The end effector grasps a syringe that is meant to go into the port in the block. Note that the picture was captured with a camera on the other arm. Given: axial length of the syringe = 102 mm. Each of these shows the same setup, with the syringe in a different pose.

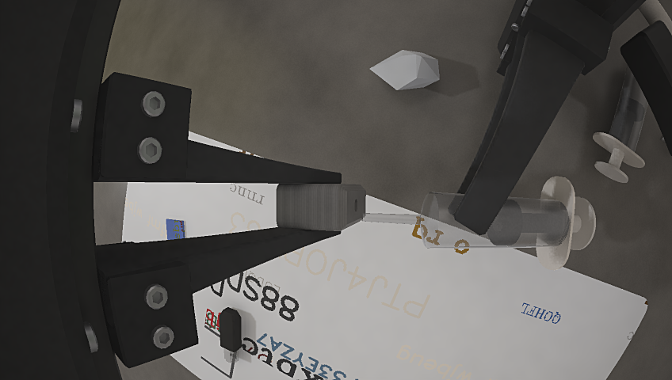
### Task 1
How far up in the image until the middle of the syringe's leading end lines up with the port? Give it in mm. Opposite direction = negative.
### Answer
+4

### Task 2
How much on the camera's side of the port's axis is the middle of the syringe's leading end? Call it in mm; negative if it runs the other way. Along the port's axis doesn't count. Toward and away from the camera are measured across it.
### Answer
0

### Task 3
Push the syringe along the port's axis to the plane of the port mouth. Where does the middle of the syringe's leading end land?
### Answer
(356, 216)

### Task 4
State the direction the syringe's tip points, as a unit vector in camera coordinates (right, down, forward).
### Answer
[-1.00, -0.06, -0.03]

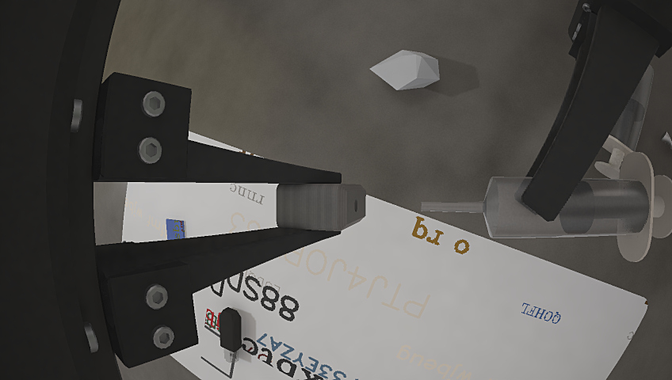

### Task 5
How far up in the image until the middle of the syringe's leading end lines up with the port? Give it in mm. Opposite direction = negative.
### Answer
0

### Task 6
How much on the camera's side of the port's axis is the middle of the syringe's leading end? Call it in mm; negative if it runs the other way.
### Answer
0

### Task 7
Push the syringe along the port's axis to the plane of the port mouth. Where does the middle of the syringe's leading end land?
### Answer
(356, 205)

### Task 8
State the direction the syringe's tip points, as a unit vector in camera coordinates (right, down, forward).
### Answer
[-0.96, -0.01, 0.29]

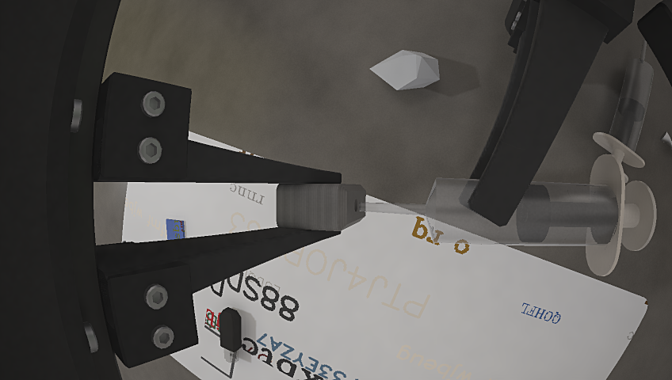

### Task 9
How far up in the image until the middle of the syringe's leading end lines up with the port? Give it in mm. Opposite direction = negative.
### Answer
0

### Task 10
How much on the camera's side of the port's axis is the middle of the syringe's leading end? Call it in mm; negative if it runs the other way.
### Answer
+6

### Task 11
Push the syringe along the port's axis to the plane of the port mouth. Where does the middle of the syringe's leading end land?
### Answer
(352, 206)

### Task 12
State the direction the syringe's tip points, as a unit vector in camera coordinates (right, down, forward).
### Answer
[-0.95, -0.03, 0.30]

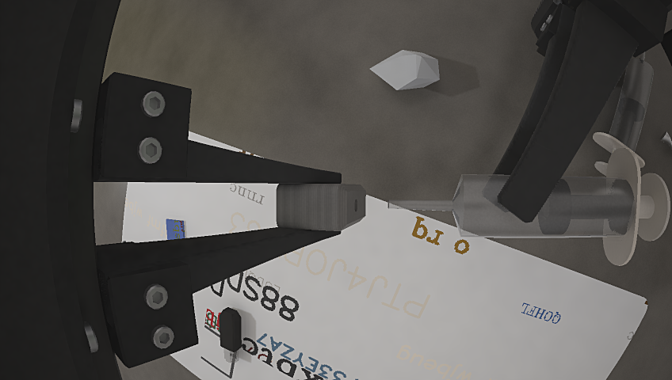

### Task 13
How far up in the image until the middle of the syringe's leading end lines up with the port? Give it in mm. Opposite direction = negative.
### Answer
-1

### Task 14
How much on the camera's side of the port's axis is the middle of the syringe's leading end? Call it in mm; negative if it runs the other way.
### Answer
+2

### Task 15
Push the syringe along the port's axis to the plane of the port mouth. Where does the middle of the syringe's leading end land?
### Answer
(355, 203)

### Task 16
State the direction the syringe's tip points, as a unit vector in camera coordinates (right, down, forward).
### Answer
[-0.94, -0.01, 0.33]
